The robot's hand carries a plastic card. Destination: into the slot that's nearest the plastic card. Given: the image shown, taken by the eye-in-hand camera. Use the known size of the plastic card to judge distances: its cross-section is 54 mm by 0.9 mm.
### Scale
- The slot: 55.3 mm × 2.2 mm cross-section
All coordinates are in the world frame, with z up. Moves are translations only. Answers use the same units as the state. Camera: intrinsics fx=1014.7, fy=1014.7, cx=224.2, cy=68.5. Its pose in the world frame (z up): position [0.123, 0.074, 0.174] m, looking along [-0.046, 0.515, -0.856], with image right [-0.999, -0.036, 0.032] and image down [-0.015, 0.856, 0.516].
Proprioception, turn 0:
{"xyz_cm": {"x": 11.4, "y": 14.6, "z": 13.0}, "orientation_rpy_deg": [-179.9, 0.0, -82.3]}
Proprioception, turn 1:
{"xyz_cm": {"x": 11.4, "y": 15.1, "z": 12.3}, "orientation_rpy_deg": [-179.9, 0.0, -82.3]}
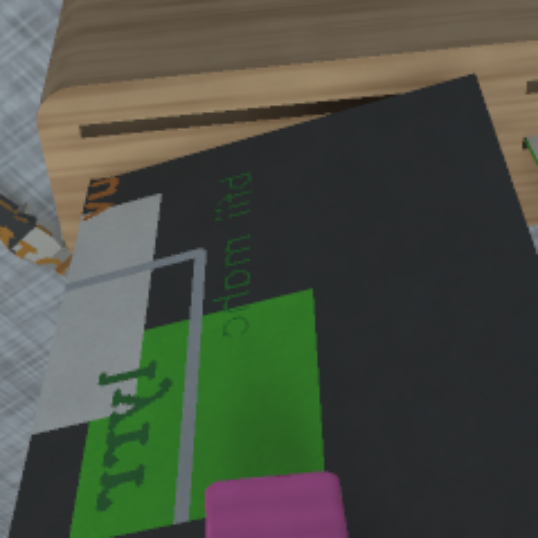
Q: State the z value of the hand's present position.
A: 12.3
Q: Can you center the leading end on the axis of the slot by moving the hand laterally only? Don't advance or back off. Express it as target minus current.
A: {"x": -0.1, "y": 0.2, "z": 0.0}
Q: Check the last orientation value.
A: [-179.9, 0.0, -82.3]
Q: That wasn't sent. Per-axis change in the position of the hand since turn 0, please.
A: {"x": 0.0, "y": 0.5, "z": -0.7}
